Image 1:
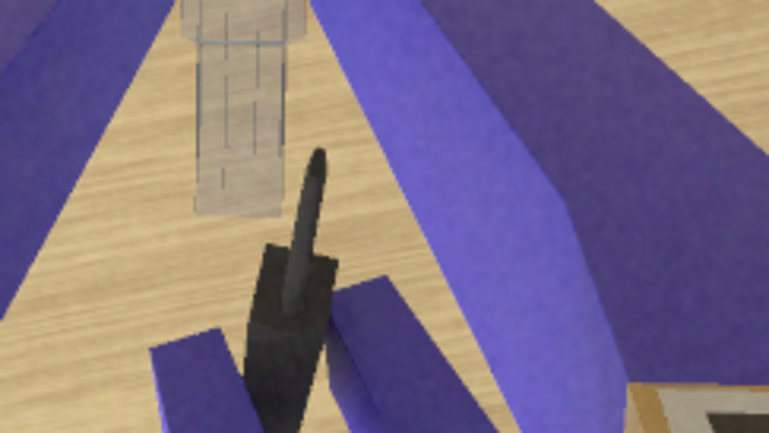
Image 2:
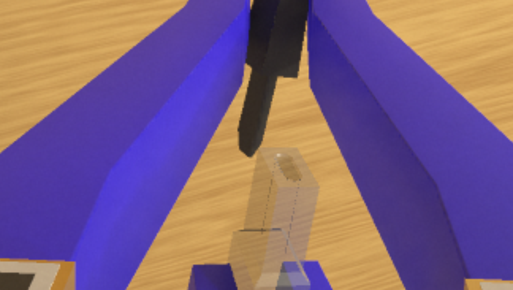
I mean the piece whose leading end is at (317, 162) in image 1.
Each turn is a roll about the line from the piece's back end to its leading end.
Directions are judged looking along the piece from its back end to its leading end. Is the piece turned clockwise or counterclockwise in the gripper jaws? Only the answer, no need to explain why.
Counterclockwise

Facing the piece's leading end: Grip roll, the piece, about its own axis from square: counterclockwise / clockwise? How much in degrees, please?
Clockwise, 28 degrees

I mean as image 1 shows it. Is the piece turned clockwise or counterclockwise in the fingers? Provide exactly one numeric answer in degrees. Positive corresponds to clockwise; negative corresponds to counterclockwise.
28

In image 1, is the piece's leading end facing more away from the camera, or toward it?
Toward

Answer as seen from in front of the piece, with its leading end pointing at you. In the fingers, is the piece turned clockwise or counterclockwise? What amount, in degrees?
Clockwise, 28 degrees
